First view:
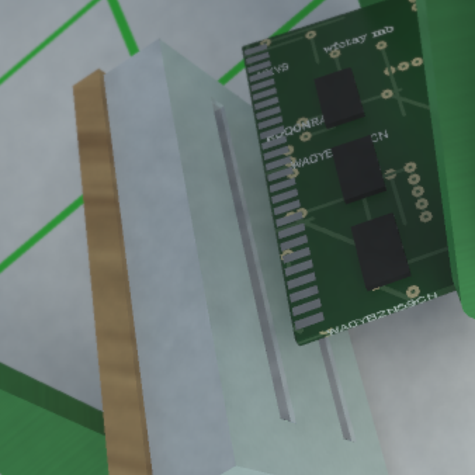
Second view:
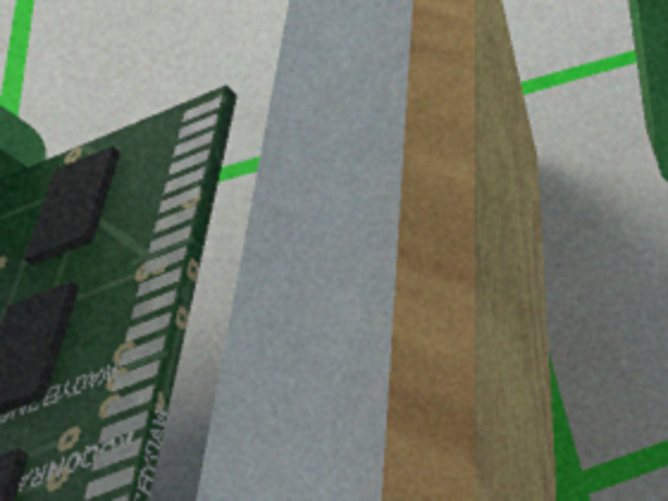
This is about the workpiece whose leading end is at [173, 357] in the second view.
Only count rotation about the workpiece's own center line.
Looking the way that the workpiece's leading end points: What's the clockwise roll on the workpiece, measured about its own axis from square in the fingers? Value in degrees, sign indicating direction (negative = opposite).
-2

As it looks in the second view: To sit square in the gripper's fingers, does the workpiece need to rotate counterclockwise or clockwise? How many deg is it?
Counterclockwise, 2 degrees

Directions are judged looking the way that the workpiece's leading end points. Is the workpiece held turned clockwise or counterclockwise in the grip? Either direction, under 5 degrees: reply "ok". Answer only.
ok
